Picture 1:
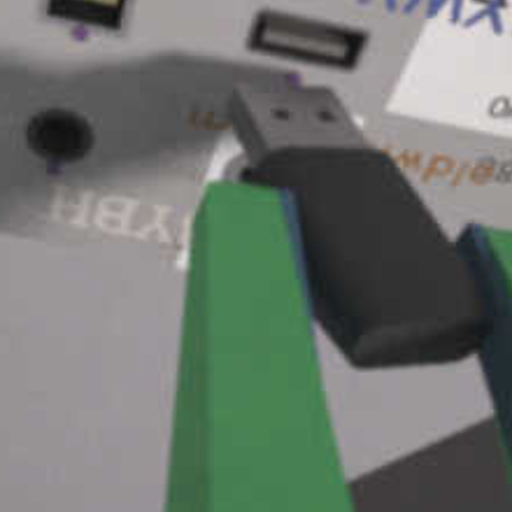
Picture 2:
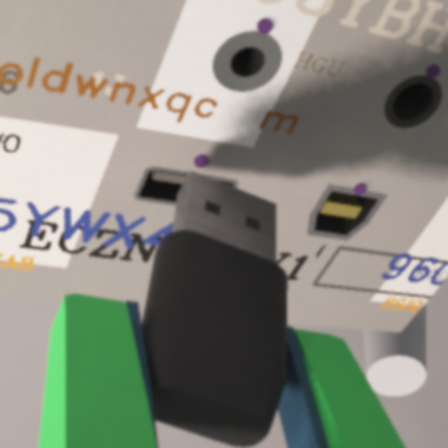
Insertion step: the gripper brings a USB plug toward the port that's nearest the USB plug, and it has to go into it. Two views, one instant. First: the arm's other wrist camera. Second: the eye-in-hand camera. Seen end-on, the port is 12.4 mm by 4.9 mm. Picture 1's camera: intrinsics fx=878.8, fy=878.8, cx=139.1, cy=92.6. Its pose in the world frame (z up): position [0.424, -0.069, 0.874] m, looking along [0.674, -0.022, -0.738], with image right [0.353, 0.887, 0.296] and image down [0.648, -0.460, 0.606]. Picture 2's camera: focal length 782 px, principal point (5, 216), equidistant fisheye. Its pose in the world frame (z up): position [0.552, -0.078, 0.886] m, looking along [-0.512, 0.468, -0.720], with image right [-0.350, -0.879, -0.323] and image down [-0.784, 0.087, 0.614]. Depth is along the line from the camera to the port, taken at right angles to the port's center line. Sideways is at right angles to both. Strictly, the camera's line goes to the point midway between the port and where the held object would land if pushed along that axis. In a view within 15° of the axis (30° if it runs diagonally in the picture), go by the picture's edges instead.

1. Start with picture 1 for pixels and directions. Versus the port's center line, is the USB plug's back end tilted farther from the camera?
Yes
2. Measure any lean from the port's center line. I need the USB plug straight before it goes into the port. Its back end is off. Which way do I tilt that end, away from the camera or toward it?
Toward the camera.
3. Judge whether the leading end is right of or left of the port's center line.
Left
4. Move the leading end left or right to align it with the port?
Right
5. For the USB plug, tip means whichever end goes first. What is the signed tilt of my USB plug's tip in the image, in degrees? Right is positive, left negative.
-16°
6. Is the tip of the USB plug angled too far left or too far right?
Too far left
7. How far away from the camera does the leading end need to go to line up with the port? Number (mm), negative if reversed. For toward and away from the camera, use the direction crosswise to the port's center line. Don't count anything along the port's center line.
-3
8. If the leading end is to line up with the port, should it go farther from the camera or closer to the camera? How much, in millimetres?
Closer, 3 mm
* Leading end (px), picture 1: (277, 99)
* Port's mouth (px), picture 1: (307, 41)
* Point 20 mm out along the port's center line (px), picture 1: (328, 150)
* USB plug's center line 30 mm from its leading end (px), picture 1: (403, 314)
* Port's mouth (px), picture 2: (186, 189)
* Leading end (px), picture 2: (227, 198)
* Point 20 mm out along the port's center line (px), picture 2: (218, 308)
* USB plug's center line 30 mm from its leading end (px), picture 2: (208, 392)
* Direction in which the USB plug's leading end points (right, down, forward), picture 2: [0.26, -0.64, 0.72]
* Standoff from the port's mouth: 6 mm
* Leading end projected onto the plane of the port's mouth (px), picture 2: (216, 166)
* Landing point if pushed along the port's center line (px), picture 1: (274, 69)
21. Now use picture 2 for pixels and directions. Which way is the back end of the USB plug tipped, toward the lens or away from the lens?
Toward the lens
